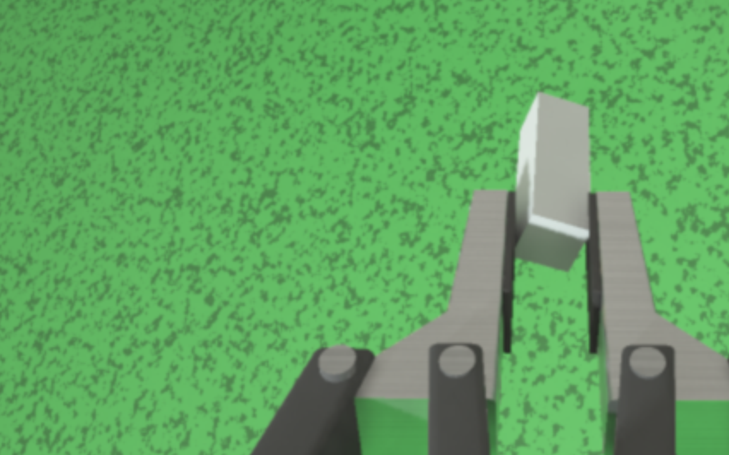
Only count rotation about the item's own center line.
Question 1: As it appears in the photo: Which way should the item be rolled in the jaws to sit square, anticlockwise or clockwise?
Anticlockwise

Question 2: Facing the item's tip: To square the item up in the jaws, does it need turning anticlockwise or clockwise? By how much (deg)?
20° clockwise

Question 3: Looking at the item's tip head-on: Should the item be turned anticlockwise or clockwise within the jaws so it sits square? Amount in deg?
20° clockwise
